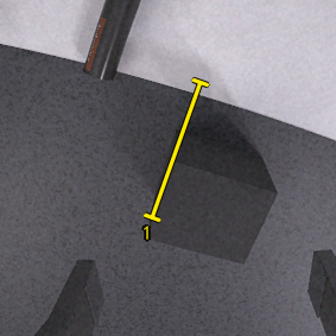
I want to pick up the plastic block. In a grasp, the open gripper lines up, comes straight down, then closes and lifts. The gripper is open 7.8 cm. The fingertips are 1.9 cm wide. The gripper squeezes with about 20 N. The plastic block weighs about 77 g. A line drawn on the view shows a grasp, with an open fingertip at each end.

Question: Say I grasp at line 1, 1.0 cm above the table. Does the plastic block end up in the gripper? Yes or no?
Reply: Yes
